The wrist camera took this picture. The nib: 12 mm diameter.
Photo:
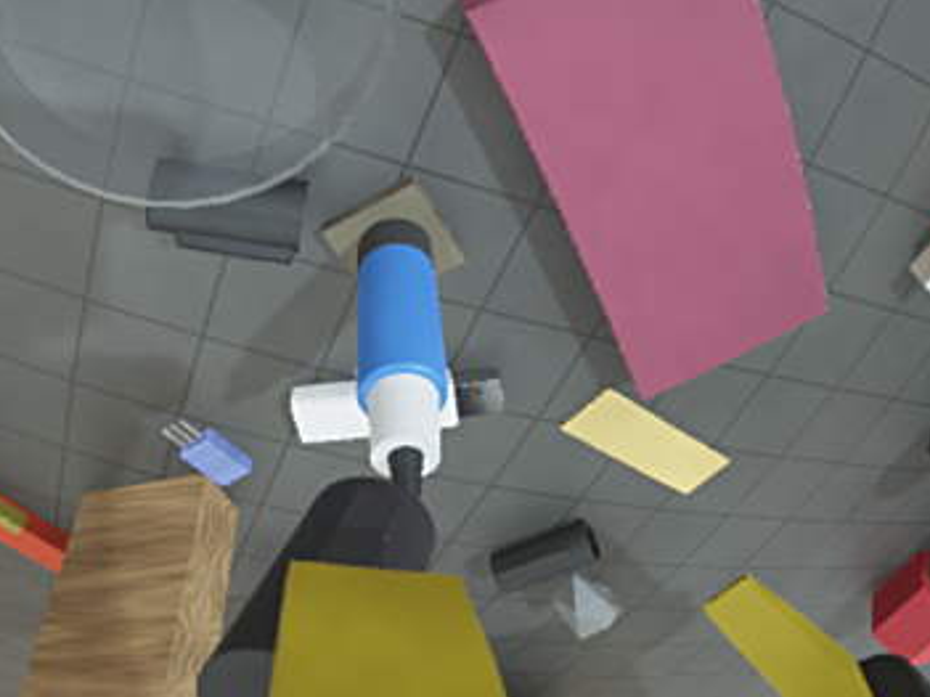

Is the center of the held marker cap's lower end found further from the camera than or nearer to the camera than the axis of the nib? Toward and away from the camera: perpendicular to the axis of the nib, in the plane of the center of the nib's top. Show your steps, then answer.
Leading end at [371, 530], nib at [407, 501]
Gap along the axis ≈ 17.0 mm
Pushed straight on, it lands at [371, 428]
Its miss has a component of 74.0 px nearer to the camera
Scale that way ≈ 4.45 px/mm
Offset = 74.0 / 4.45 = 16.6 mm
Answer: nearer
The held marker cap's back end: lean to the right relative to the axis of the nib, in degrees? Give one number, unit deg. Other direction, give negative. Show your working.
Leading end at [371, 530]
10 mm back along its center line: [349, 578]
If it were straight, that would be at [371, 601]
The difference has a component of 21.3 px to the left
At about 9.34 px/mm, that's 21.3 / 9.34 = 2.3 mm
Its back end leans asin(2.3 / 10) = 13° that way, so its leading end points to the right
Answer: -13
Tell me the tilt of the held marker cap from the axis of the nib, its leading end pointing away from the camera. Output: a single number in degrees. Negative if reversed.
22
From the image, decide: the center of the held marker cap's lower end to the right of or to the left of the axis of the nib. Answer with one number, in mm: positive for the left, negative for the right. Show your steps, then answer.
Leading end at [371, 530], nib at [407, 501]
Gap along the axis ≈ 17.0 mm
Pushed straight on, it lands at [371, 428]
Its miss has a component of 34.3 px to the left
Scale that way ≈ 7.15 px/mm
Offset = 34.3 / 7.15 = 4.8 mm
Answer: 4.8
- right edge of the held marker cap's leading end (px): [436, 536]
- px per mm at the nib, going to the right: 6.8
